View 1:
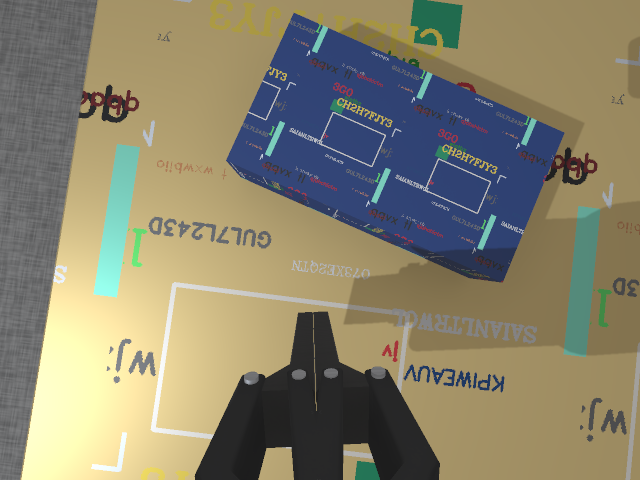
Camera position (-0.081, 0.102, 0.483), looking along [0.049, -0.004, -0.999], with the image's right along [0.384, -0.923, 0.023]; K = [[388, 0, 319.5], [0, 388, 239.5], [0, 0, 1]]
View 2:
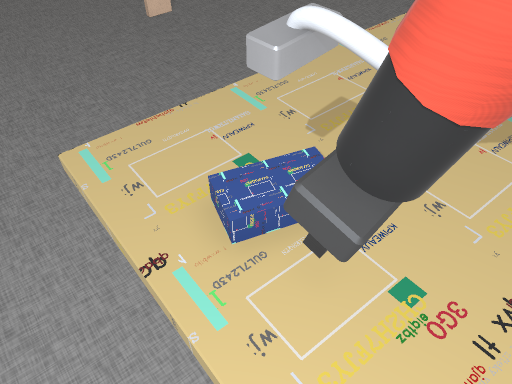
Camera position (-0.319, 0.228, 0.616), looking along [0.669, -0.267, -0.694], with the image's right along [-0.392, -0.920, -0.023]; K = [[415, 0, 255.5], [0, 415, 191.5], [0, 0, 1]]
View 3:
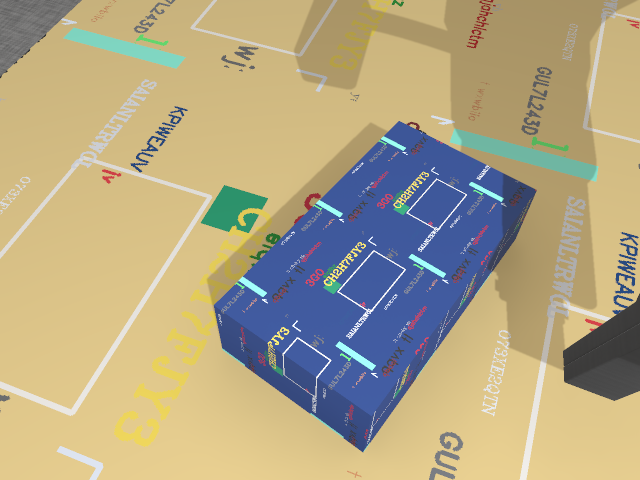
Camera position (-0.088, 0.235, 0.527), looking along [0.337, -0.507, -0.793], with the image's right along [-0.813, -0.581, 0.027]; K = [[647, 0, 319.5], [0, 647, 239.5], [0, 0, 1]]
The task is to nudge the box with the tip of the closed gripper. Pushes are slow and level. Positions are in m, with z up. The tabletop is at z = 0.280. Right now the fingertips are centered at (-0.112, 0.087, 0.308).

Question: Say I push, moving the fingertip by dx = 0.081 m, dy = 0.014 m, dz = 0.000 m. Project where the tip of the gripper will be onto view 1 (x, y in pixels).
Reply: (353, 158)

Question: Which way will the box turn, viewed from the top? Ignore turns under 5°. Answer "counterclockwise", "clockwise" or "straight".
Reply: clockwise

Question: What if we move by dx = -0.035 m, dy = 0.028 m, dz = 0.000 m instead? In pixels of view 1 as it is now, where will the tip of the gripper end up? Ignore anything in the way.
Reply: (224, 383)
